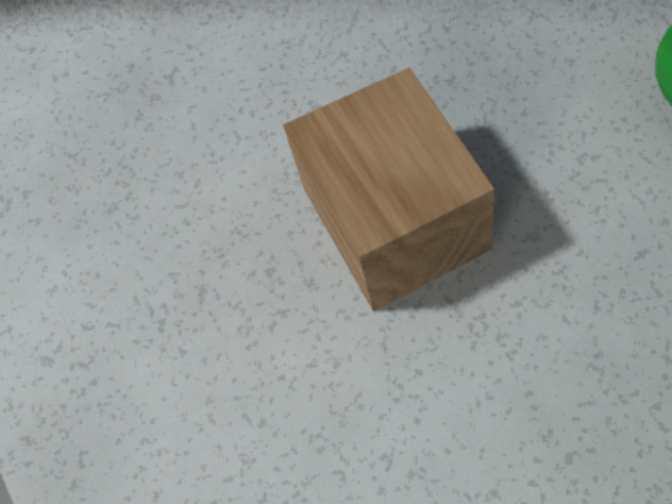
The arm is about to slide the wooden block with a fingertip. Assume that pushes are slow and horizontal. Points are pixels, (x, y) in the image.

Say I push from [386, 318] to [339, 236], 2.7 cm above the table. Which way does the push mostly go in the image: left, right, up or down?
up

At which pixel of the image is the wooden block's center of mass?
[391, 189]

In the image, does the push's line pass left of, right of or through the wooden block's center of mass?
Left of it

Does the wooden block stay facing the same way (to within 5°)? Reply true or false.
false
